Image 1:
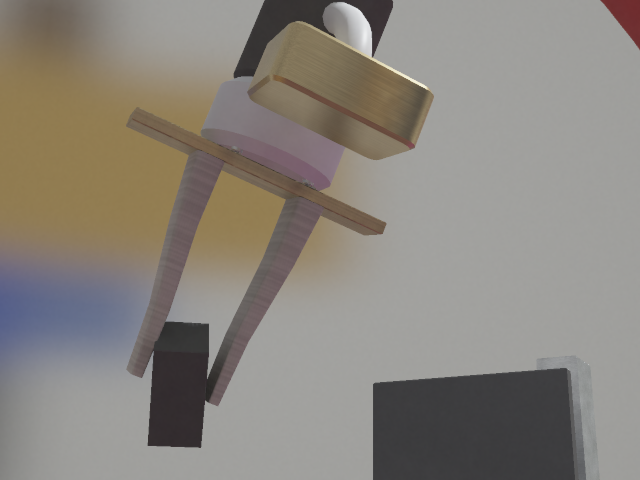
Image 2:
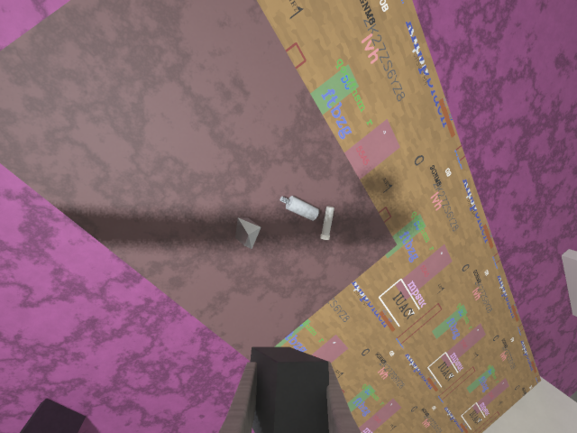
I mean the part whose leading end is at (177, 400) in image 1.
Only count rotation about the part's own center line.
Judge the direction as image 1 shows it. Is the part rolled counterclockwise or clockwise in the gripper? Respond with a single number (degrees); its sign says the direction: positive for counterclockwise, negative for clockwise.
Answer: 21.1
